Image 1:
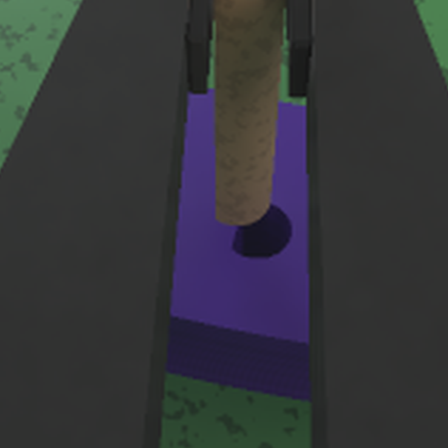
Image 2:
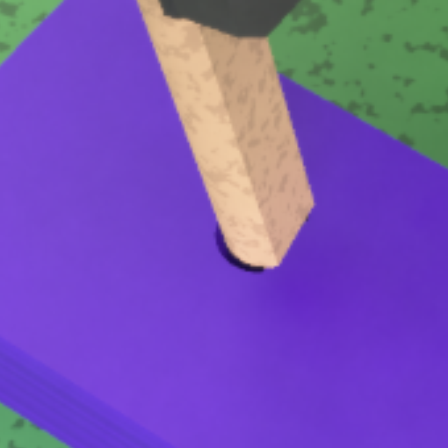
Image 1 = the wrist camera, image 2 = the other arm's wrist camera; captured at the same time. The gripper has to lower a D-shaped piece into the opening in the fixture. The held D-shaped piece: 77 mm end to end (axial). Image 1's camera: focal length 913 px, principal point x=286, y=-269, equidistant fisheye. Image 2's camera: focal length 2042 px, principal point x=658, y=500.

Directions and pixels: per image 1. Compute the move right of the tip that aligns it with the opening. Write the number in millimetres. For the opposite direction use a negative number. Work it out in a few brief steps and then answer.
Tip at x=236, y=196, opening at x=257, y=229
Gap along the axis ≈ 4.8 mm
Pushed straight in, it lands at x=236, y=216
Its miss has a component of 21.8 px left
Scale that way ≈ 8.45 px/mm
Offset = 21.8 / 8.45 = 2.6 mm
Final answer: 2.6
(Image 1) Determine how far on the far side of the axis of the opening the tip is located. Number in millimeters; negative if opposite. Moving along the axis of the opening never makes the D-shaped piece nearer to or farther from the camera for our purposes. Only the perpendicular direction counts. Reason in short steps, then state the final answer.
Image 1: tip at x=236, y=196, opening at x=257, y=229
Image 2: tip at x=271, y=225, opening at x=263, y=231
Let g be the gap along the axis, d the offset away from image 1's camera, and s the offset to the right in image 1
s ≈ -2.6 mm
In image 1 it looks 3.7 mm out along the axis: 0.49 g + 0.87 d + 0.02 s = 3.7
In image 2 it looks 0.2 mm out along the axis: 0.56 g - 0.6 d + 0.57 s = 0.2
Solving: g = 4.8 mm, d = 1.6 mm
Final answer: 1.6
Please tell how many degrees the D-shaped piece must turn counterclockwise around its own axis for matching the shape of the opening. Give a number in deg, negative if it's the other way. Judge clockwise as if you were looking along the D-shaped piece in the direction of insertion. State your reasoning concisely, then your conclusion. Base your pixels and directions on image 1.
Across its tip, its midline runs from x=209, y=195 to x=263, y=197
Matched to the opening, that would run from x=210, y=191 to x=263, y=201
So it's rolled about 11° counterclockwise
Final answer: -11
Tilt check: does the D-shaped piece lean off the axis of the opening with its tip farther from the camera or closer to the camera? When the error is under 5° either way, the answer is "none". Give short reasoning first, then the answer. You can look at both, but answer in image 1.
Tip at x=236, y=196
30 mm back along its center line: x=241, y=26
If it were straight, that would be at x=241, y=26
The difference has a component of 0.0 px closer to the camera
At about 7.95 px/mm, that's 0.0 / 7.95 = 0.0 mm
Its tail end leans asin(0.0 / 30) = 0° that way
Final answer: none
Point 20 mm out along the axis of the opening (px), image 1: x=263, y=134
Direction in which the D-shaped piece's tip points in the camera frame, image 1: [-0.05, 0.87, 0.49]
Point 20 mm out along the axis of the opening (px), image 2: x=216, y=88
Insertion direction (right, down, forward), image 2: [0.01, 0.42, 0.91]
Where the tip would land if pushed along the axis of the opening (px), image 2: x=281, y=256
